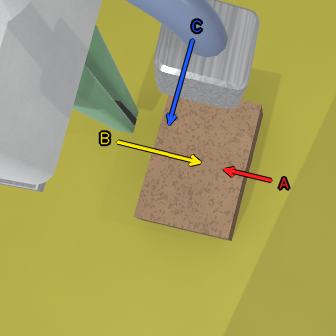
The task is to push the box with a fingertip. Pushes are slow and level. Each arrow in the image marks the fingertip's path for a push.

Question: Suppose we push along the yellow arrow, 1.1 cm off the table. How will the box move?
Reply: It slides along with almost no turn.
